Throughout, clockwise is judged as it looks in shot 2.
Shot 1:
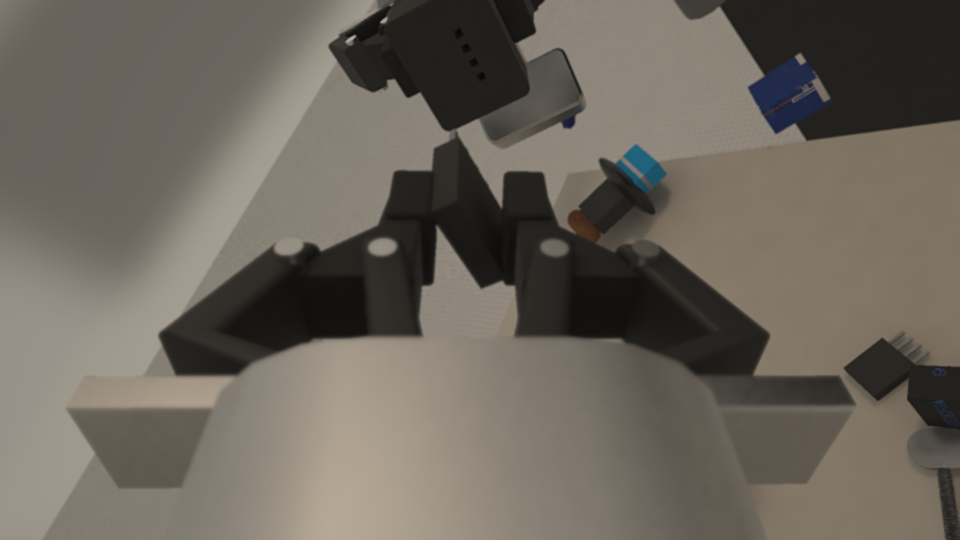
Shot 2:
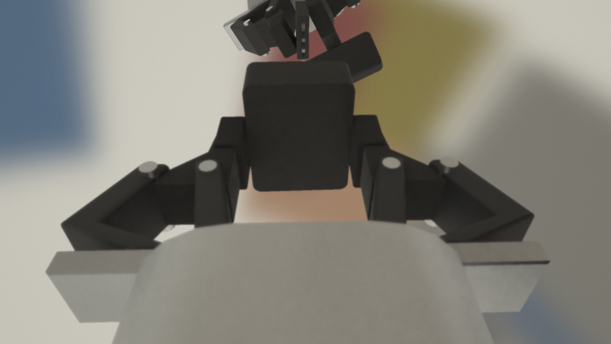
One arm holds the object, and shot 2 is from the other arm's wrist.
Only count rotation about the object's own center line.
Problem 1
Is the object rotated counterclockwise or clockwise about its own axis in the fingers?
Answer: clockwise
